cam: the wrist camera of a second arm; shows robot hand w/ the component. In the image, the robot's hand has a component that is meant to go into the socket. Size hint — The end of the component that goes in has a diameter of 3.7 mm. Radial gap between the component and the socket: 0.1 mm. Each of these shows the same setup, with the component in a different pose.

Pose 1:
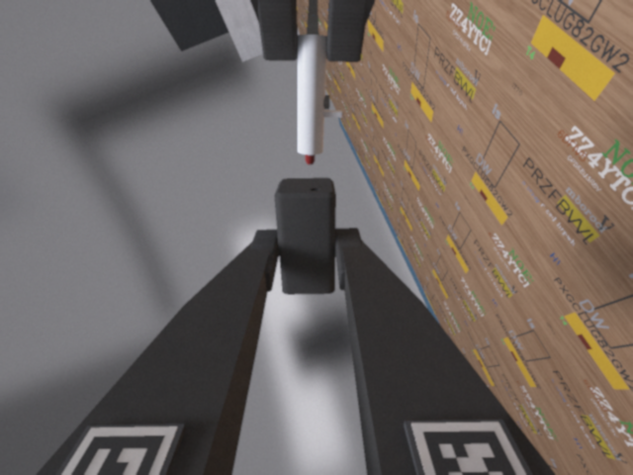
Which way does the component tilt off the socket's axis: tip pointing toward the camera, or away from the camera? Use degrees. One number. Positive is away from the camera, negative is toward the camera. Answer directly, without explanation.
4

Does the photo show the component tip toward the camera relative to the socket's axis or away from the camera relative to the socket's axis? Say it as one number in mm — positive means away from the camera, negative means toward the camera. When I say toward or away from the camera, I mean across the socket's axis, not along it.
0.5
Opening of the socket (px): [315, 189]
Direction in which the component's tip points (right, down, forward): [-0.03, 0.87, 0.50]

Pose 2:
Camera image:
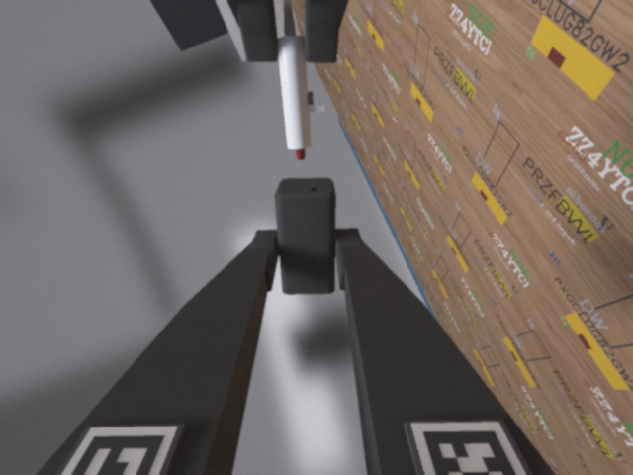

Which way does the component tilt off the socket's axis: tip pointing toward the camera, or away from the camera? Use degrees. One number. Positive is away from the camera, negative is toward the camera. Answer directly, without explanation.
-2

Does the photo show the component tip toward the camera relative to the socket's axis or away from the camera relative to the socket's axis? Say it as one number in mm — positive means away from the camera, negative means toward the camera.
5.8
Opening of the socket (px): [315, 189]
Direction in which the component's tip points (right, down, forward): [0.07, 0.91, 0.41]

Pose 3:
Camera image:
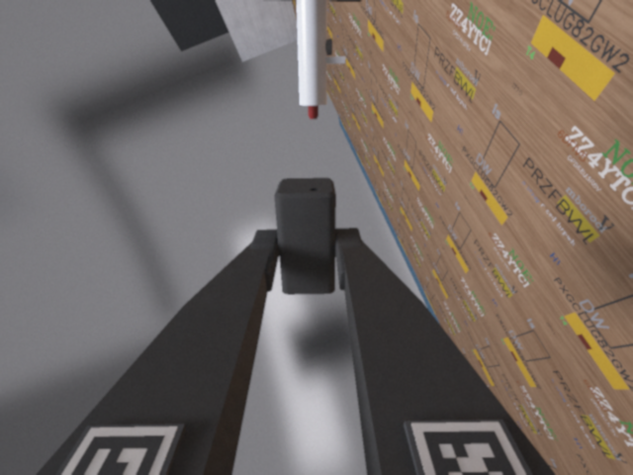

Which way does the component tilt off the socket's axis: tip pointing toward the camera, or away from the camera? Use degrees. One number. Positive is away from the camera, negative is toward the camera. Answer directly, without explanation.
0

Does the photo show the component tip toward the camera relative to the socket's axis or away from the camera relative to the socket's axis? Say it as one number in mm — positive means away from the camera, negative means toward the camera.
0.0
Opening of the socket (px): [315, 189]
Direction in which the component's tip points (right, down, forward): [0.01, 0.90, 0.44]

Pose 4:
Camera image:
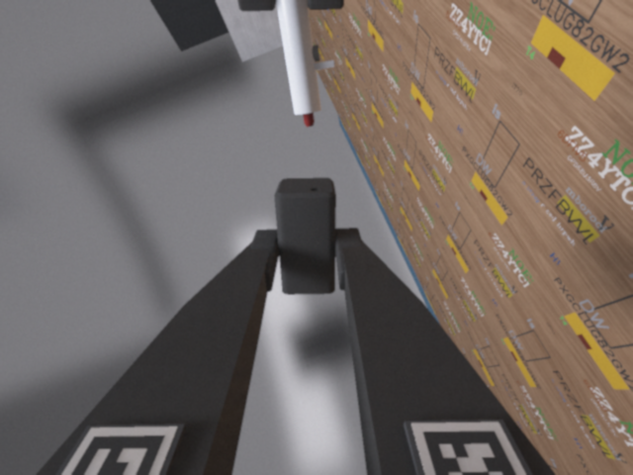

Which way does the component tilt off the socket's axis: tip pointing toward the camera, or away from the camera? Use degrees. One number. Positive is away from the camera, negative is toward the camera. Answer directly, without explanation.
0

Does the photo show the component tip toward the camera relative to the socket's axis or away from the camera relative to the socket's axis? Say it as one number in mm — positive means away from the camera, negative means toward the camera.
-1.1
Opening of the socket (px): [315, 189]
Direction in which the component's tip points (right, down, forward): [0.14, 0.88, 0.44]

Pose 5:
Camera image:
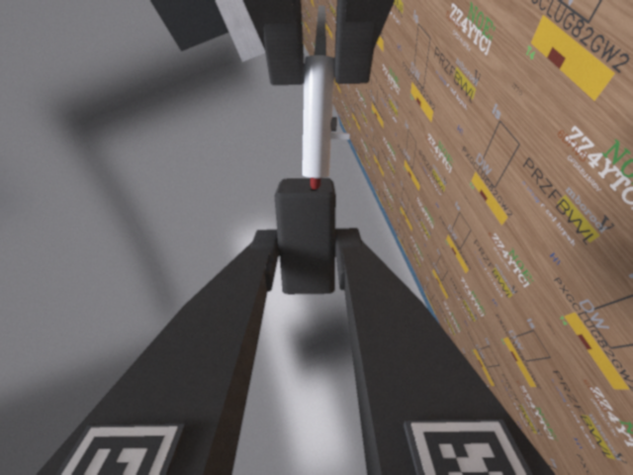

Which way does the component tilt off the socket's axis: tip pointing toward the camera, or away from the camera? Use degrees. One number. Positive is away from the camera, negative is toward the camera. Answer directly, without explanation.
-5

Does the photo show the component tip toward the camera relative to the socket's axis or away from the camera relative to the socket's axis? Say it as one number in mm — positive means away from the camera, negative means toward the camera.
-9.8
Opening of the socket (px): [315, 189]
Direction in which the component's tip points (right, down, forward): [-0.04, 0.93, 0.37]

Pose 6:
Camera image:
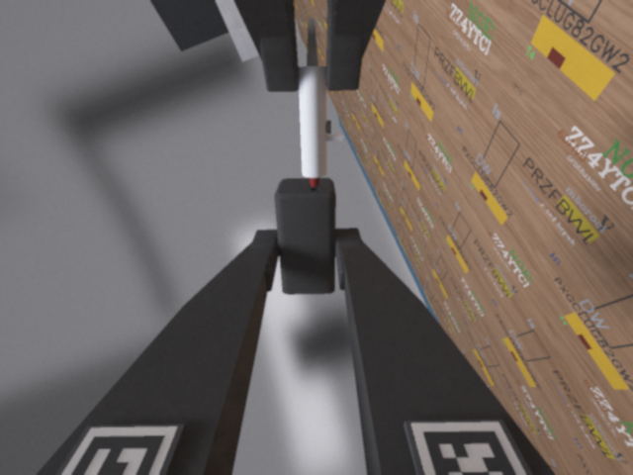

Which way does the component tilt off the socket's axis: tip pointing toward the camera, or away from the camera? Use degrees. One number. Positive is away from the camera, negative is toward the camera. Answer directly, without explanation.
0

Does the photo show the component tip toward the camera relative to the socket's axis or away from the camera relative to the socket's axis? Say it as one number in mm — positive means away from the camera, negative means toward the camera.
0.0
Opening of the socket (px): [315, 189]
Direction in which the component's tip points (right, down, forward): [0.02, 0.90, 0.44]

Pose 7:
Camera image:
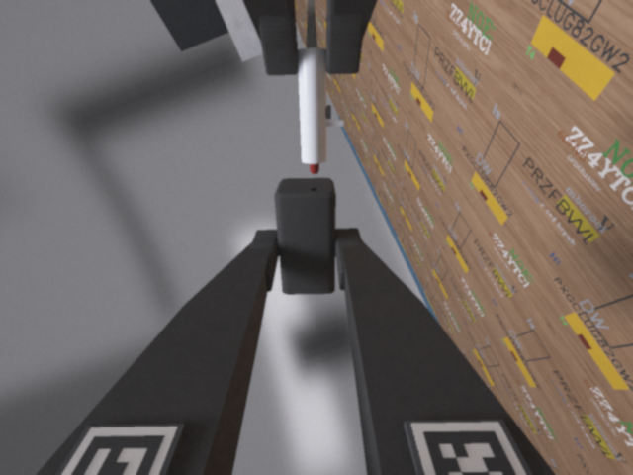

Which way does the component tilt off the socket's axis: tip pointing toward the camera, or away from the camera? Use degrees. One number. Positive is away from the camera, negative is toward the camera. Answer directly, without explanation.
-1

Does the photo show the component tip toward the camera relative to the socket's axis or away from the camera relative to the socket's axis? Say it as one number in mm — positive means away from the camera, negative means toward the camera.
0.1
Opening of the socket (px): [315, 189]
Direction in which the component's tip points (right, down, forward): [0.02, 0.91, 0.42]

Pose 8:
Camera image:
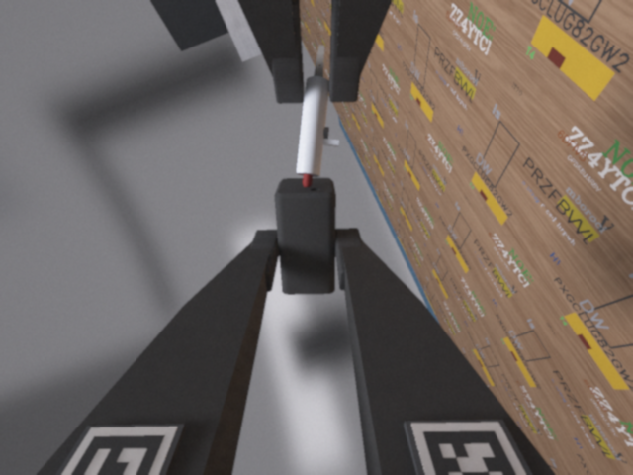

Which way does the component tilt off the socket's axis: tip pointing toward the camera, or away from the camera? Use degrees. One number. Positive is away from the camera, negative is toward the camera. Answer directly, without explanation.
-23

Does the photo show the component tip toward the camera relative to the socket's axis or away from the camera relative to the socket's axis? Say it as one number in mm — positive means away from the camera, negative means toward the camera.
1.8
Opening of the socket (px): [315, 189]
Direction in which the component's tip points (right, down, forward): [-0.11, 0.99, 0.05]
